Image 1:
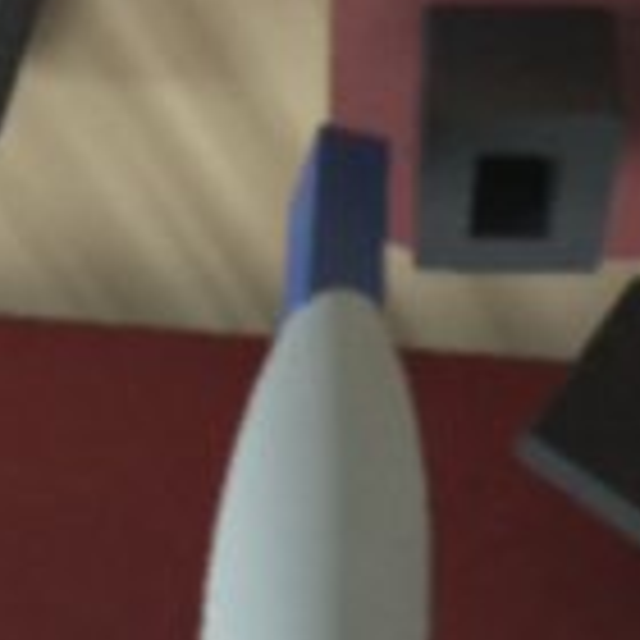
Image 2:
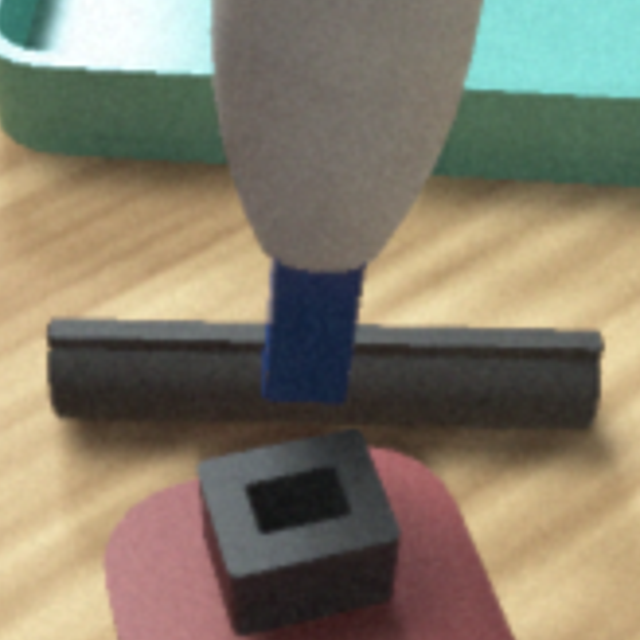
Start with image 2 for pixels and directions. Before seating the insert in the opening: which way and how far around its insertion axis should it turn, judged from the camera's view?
counterclockwise 14°
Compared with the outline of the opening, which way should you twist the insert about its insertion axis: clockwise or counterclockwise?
Twist it counterclockwise.
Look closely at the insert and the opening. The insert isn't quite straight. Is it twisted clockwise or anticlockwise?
clockwise
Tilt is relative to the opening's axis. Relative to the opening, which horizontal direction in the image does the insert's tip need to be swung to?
Right
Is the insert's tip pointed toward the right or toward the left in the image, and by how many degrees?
Toward the left, 4°
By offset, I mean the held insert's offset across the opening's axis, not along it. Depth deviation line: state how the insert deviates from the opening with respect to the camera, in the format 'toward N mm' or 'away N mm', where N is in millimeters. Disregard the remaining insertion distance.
away 13 mm
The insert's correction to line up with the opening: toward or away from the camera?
Toward
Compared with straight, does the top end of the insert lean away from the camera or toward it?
away
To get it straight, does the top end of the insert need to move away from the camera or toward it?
Toward
